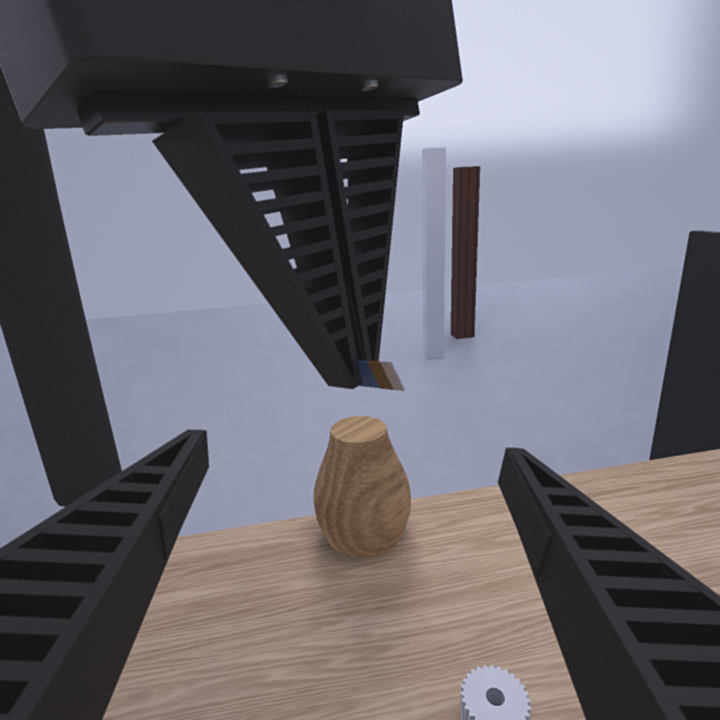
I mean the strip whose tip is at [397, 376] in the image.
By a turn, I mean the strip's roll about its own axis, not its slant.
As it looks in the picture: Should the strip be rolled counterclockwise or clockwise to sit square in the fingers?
Clockwise
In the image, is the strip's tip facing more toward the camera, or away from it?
Toward
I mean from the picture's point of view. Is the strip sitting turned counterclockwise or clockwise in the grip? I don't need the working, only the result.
Counterclockwise
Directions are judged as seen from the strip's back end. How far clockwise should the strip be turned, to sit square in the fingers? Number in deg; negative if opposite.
-17
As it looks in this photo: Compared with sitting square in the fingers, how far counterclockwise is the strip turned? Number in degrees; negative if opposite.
17
